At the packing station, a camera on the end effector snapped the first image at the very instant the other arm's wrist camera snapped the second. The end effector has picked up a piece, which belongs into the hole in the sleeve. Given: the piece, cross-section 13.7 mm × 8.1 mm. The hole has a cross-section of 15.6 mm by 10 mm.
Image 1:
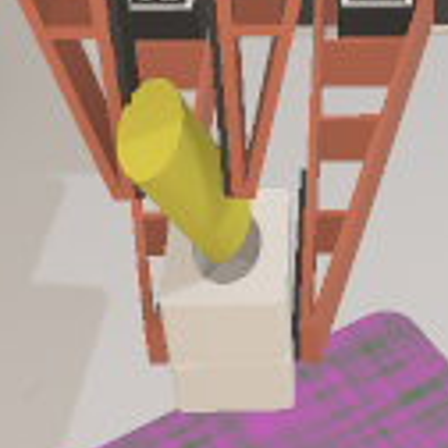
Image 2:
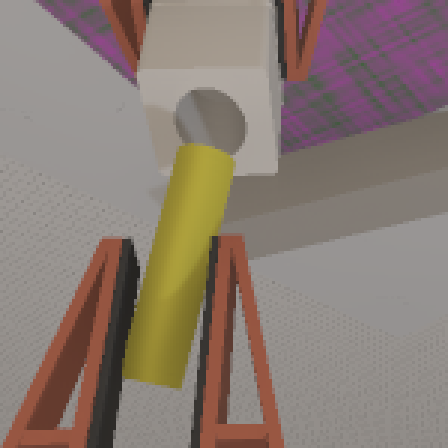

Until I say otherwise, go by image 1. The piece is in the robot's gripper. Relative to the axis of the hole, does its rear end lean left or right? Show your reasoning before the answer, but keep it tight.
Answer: Tip at (223, 216)
20 mm back along its center line: (176, 160)
If it were straight, that would be at (210, 106)
The difference has a component of 39.7 px left
At about 7.81 px/mm, that's 39.7 / 7.81 = 5.1 mm
Its rear end leans asin(5.1 / 20) = 15° that way, so its tip points right
=> left

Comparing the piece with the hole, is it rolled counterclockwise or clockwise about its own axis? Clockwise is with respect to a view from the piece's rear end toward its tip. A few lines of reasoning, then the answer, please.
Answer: Across its tip, its midline runs from (196, 216) to (250, 216)
Matched to the hole, that would run from (196, 220) to (250, 212)
So it's rolled about 9° clockwise
=> clockwise

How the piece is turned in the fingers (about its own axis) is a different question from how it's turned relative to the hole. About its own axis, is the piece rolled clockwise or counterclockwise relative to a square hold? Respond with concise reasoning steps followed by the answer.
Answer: Across its tip, its midline runs from (196, 216) to (250, 216)
Square in the fingers, that would run from (196, 219) to (250, 214)
So it's rolled about 6° clockwise
=> clockwise

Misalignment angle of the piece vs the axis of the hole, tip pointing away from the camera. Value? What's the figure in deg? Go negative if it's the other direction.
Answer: +23
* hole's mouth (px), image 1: (227, 244)
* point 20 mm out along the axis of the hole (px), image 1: (214, 139)
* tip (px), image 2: (206, 157)
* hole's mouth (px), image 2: (210, 124)
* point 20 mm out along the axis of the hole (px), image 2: (195, 245)
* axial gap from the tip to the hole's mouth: 5.7 mm
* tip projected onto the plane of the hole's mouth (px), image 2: (210, 125)
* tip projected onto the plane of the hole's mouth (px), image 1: (226, 245)
